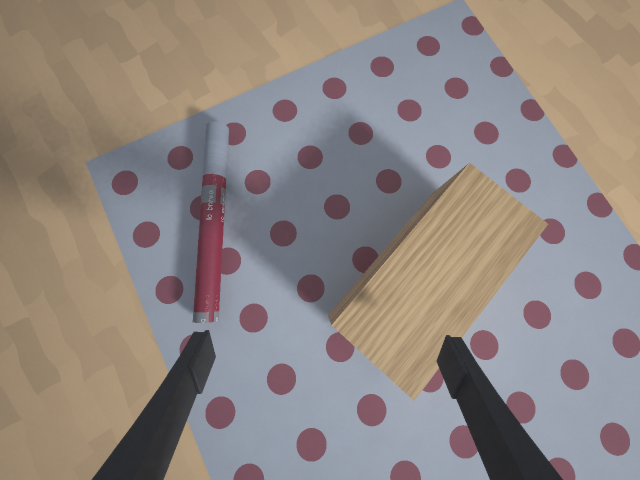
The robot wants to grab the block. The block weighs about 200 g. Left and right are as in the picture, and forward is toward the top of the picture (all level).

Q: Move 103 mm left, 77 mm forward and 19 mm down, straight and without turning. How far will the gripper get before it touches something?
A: All the way

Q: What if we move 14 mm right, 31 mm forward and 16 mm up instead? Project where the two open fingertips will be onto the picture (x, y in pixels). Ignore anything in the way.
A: (238, 267) and (487, 273)

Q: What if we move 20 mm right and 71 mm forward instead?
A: (265, 184) and (470, 189)

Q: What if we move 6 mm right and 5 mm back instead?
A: (226, 355) and (455, 359)

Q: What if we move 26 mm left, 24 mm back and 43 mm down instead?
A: (192, 372) and (363, 375)

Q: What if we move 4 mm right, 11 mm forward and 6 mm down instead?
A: (229, 315) and (441, 319)

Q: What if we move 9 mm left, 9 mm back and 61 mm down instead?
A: (233, 338) and (384, 341)

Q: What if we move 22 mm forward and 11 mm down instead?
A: (224, 290) and (427, 294)
